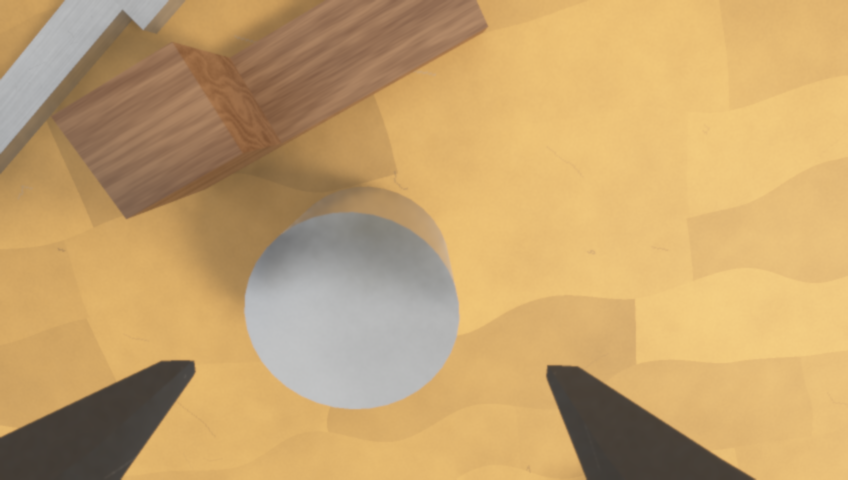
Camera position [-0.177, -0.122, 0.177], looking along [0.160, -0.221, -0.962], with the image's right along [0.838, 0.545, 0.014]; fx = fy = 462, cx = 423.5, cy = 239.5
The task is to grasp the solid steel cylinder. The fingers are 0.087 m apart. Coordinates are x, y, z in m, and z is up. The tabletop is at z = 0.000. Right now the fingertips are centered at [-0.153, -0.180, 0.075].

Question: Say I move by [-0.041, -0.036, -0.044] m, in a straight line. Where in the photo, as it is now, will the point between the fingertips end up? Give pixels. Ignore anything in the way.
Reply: [227, 319]

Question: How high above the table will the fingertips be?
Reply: 0.031 m

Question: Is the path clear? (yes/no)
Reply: no
